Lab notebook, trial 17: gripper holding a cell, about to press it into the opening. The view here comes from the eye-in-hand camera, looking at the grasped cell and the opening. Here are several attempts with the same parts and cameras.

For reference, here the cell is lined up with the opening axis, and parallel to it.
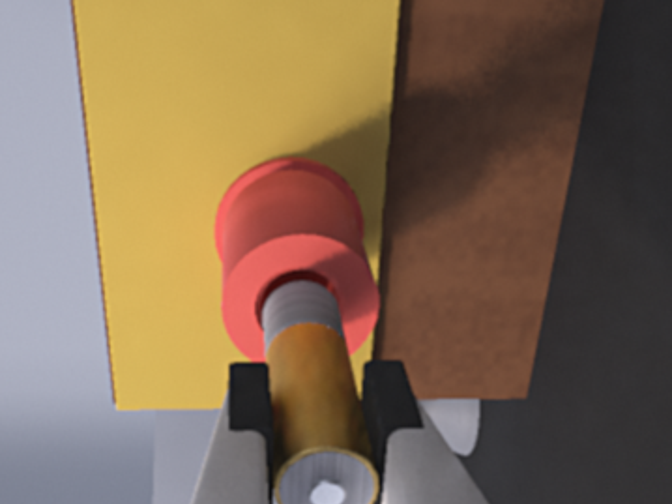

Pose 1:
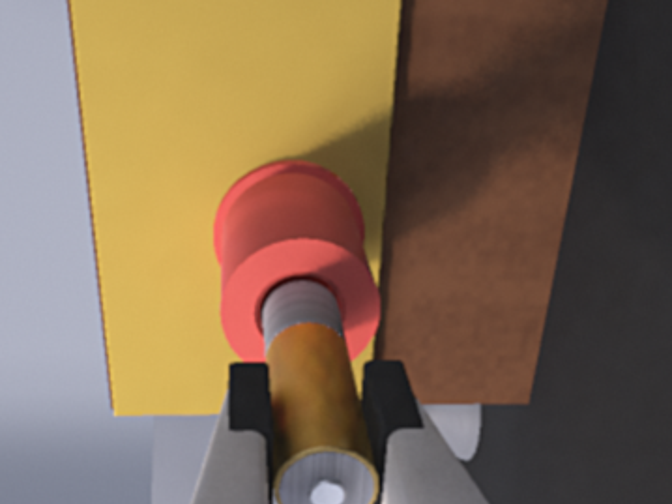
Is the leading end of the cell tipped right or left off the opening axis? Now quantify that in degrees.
0°
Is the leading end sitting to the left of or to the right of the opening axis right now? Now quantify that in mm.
0 mm
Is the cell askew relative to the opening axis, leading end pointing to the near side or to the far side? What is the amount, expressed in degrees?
0°
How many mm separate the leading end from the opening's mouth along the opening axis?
0 mm

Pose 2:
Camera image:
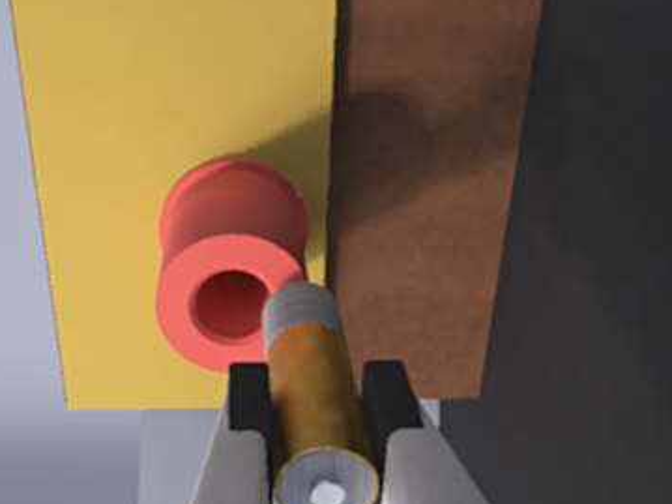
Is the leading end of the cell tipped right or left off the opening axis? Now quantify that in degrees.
0°
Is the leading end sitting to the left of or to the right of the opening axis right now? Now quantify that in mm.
right, 13 mm
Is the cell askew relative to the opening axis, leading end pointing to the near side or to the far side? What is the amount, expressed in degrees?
0°
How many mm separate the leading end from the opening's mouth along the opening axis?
3 mm

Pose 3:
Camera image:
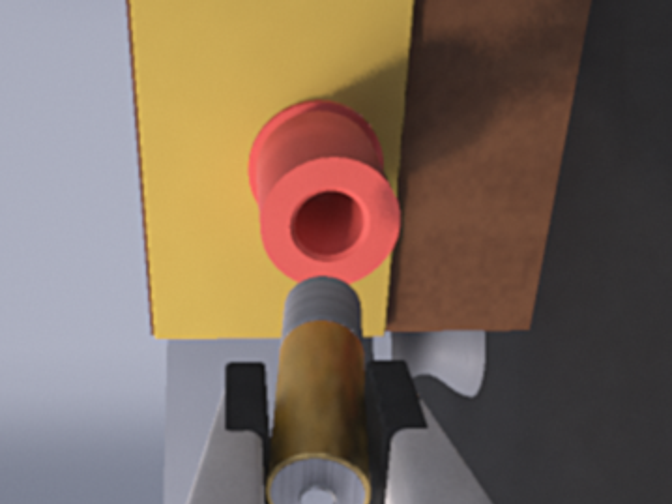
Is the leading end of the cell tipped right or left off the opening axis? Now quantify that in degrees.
right, 6°
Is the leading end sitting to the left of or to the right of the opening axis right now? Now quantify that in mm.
left, 5 mm
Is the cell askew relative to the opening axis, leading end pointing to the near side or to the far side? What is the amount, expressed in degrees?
near side, 1°
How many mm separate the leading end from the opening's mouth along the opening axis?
30 mm

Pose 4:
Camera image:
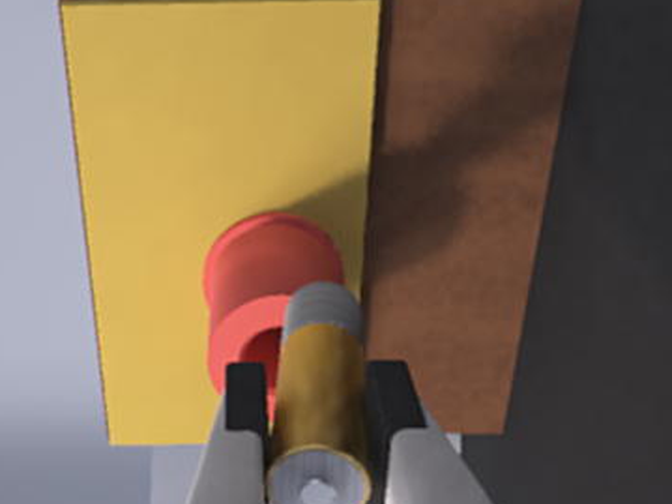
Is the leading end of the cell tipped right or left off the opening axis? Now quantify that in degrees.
right, 6°
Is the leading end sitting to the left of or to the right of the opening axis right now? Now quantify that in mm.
right, 9 mm
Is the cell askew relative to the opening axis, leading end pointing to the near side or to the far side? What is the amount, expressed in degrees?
far side, 1°
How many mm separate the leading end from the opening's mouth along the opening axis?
7 mm
